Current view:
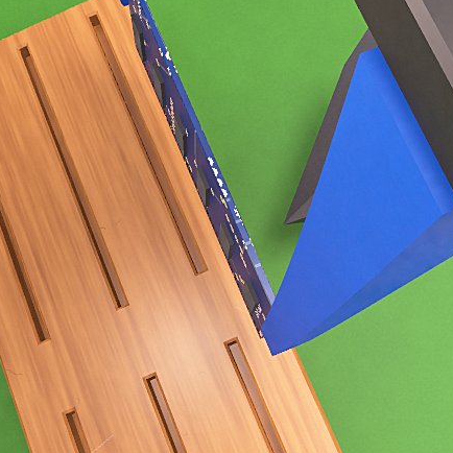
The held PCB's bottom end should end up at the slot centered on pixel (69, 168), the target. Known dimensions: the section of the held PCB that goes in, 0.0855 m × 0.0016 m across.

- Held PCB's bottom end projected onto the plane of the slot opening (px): [204, 199]

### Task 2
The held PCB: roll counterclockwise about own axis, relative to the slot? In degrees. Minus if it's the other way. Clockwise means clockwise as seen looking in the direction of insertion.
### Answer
0

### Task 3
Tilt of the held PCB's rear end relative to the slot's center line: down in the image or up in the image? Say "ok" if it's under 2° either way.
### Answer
ok
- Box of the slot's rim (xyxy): [19, 47, 124, 303]
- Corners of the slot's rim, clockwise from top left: [19, 51], [26, 47], [124, 299], [116, 303]

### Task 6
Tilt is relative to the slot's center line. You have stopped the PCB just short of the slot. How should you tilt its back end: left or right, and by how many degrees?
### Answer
Left, 8°

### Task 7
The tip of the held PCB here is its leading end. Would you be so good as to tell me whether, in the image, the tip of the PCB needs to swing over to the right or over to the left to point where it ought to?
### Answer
It needs to swing 8° over to the right.
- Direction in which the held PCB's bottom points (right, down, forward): [0.00, 0.25, 0.97]
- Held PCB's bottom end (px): [197, 184]
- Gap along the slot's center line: 12.6 mm
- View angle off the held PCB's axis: 20°

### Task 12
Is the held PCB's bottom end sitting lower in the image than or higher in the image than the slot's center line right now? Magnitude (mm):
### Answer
11.0 mm lower

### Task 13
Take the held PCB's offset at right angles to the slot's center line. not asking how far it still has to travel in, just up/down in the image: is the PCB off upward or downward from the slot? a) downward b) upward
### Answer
a
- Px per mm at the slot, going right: 3.4
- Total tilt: 8°
